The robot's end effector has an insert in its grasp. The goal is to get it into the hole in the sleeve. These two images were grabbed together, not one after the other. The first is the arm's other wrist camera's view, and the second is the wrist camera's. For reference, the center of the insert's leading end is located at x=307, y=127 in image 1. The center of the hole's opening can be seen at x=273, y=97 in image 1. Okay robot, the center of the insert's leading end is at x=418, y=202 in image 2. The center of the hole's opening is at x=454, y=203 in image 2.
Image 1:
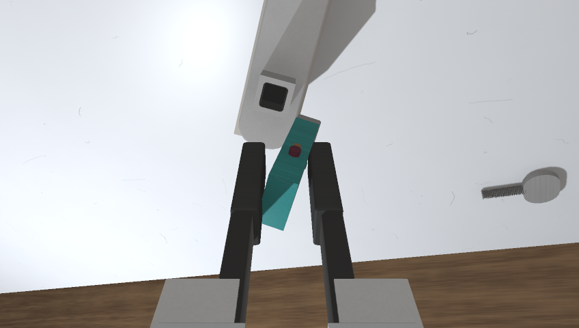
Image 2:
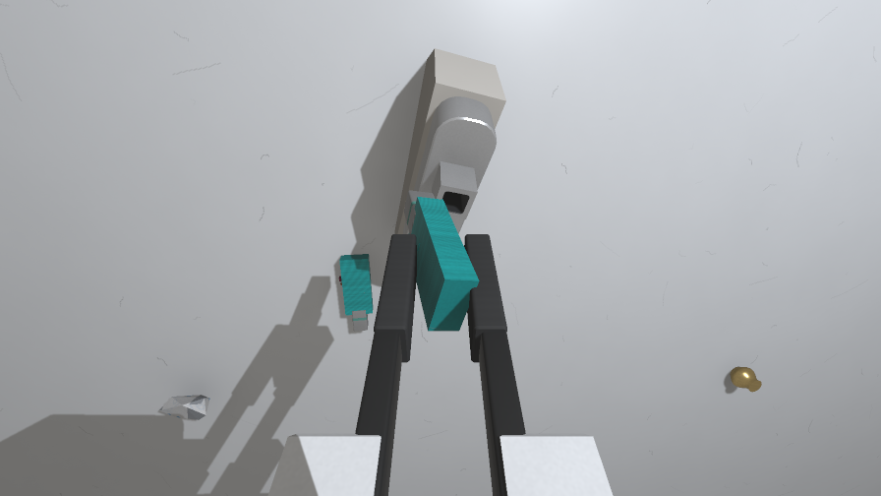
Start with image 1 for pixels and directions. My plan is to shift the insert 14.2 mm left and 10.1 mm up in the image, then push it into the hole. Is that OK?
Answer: No. Tilt the insert's tail end 11 degrees right and 10 degrees up in the image, pivoting on its leading end. Then make that move, and push it straight in.
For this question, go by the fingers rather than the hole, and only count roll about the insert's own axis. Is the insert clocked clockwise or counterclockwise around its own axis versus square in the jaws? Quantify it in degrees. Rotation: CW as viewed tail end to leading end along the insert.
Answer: Clockwise, 14 degrees
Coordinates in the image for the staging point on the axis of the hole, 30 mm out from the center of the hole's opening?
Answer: x=269, y=113
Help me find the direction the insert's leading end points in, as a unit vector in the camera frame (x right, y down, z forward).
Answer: [0.21, -0.50, 0.84]
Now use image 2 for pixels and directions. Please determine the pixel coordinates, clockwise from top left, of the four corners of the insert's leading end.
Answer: x=408, y=190, x=432, y=193, x=427, y=214, x=403, y=211
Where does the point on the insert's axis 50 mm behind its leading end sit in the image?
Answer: x=449, y=296
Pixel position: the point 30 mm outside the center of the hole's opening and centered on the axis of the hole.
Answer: x=457, y=258
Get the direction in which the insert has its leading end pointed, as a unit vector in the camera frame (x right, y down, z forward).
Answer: [-0.21, -0.60, 0.77]
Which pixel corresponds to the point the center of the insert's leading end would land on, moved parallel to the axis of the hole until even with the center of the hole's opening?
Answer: x=418, y=184
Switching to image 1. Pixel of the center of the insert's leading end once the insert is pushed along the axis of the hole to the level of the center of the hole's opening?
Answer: x=306, y=120
